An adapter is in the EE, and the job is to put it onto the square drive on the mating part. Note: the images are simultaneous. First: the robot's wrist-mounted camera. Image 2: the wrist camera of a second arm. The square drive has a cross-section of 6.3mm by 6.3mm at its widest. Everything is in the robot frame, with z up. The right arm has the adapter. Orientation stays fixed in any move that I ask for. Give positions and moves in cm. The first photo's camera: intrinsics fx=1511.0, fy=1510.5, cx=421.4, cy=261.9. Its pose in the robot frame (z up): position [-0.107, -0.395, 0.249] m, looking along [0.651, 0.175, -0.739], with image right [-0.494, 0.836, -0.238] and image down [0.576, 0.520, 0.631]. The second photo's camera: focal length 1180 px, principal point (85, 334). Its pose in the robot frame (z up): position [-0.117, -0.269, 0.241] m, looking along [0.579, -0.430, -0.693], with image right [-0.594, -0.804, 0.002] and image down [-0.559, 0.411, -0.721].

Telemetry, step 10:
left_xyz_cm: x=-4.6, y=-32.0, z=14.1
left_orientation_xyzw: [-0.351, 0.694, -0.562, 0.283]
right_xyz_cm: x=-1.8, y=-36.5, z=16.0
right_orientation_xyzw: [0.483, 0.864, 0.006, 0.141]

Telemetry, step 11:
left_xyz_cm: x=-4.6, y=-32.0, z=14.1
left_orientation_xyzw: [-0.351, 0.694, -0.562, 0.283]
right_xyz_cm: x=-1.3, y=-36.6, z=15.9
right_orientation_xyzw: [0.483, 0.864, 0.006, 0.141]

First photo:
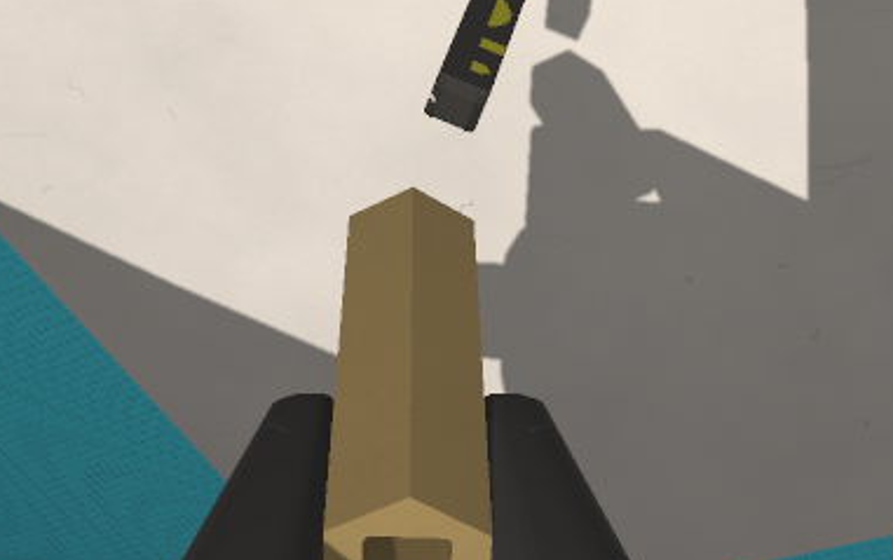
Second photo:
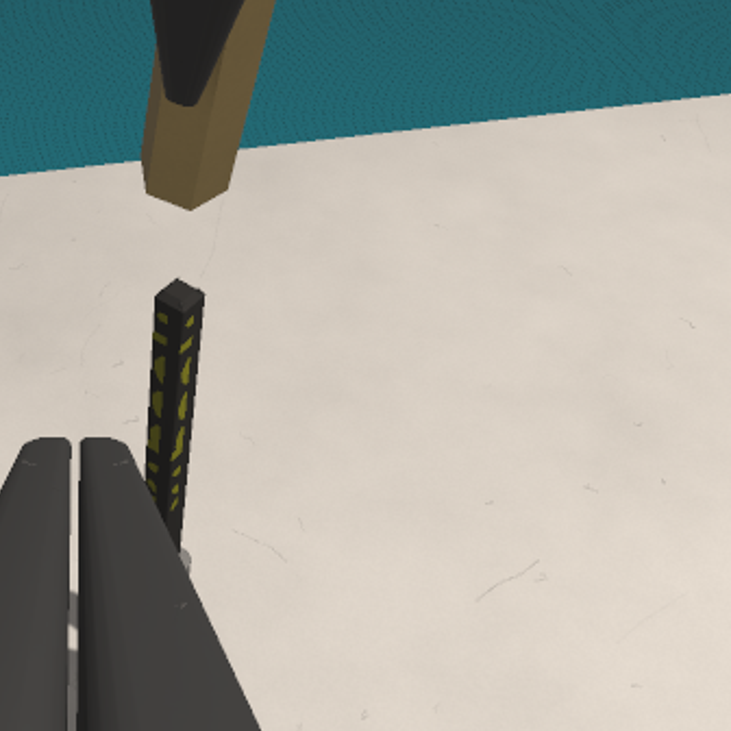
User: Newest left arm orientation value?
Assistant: [-0.351, 0.694, -0.562, 0.283]

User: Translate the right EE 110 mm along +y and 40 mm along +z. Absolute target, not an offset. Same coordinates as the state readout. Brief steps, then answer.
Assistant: Now at x=-1.3, y=-36.6, z=15.9
Move by x=0.0, y=11.0, z=4.0
x: -1.3 + 0.0 = -1.3
y: -36.6 + 11.0 = -25.6
z: 15.9 + 4.0 = 19.9
Final answer: x=-1.3, y=-25.6, z=19.9
